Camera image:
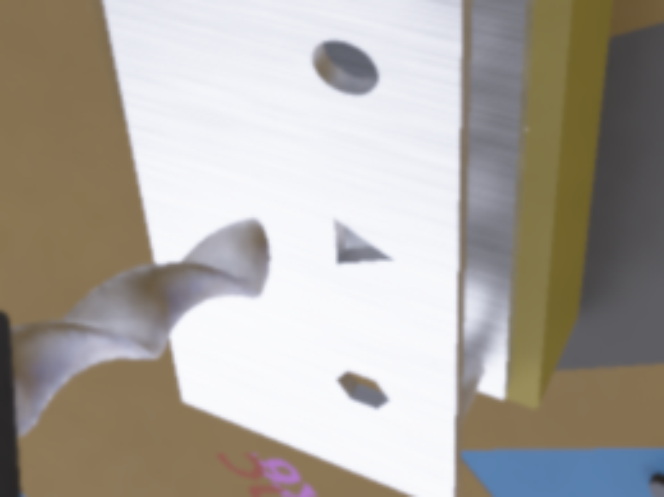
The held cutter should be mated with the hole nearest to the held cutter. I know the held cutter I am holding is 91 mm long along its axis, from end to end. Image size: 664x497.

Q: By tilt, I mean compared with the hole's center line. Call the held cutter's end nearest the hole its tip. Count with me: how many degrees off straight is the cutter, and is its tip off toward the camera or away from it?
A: 29 degrees, away from the camera.
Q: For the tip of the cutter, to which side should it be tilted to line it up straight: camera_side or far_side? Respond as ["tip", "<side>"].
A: ["tip", "camera_side"]
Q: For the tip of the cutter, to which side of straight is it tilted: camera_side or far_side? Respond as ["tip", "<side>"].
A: ["tip", "far_side"]
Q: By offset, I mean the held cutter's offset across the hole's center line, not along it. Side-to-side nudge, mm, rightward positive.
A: -2.8 mm
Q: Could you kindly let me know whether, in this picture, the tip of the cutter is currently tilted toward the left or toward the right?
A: The tip is tilted toward the right.
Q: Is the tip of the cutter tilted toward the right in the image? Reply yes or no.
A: yes
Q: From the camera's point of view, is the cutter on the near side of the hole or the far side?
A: The near side.
